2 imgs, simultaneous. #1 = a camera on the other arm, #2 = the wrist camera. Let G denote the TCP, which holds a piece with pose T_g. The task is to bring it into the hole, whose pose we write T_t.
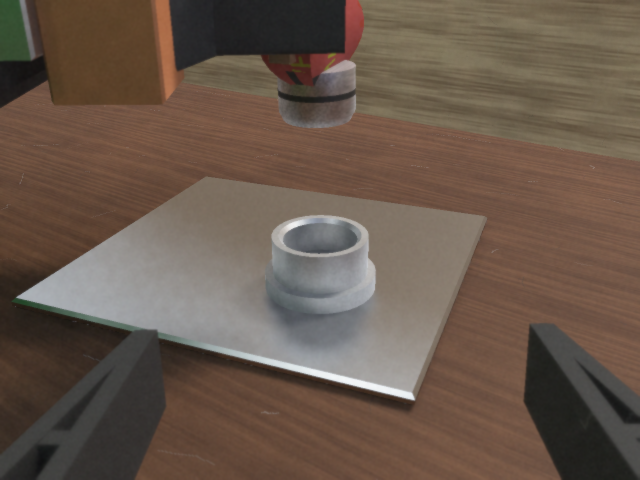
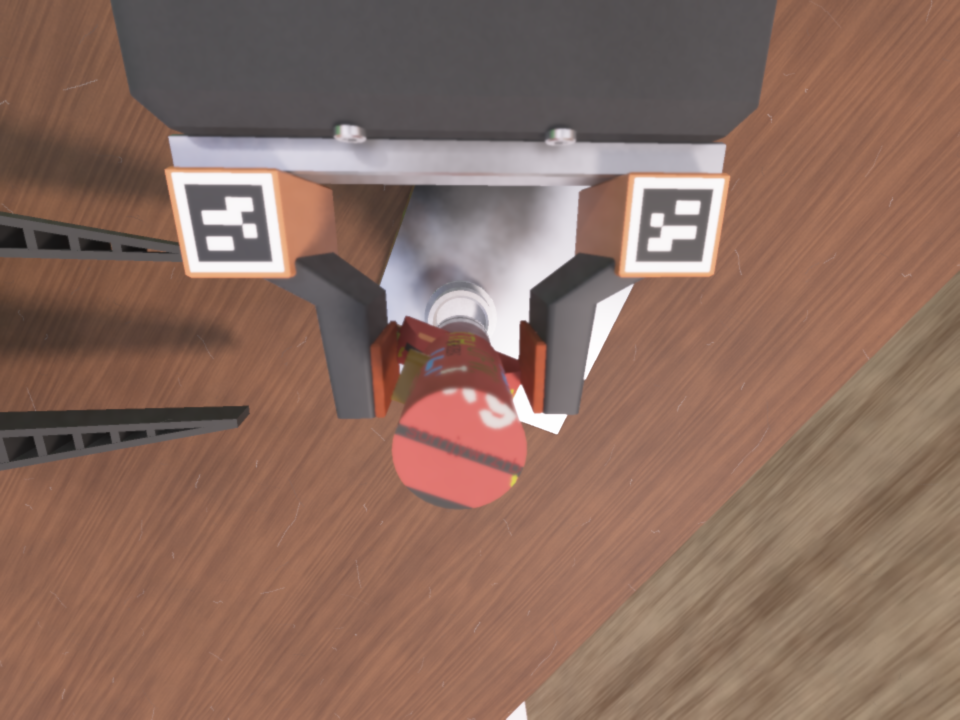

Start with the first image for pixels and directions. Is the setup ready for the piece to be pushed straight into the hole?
Yes. It's lined up and straight, so push it straight in.
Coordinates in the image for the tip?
[317, 118]
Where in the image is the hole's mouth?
[320, 234]
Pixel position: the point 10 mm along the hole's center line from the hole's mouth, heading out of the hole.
[319, 196]
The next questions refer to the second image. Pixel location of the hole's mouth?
[460, 323]
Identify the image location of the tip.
[460, 342]
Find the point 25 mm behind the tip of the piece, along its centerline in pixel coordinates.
[460, 368]
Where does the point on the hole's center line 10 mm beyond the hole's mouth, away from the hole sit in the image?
[461, 329]
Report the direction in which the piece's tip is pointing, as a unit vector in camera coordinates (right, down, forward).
[-0.04, -0.28, 0.96]
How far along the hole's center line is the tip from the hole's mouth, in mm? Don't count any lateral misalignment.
28.9 mm
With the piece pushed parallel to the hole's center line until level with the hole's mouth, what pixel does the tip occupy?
[459, 322]
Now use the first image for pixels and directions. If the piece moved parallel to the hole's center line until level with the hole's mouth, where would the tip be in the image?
[318, 235]
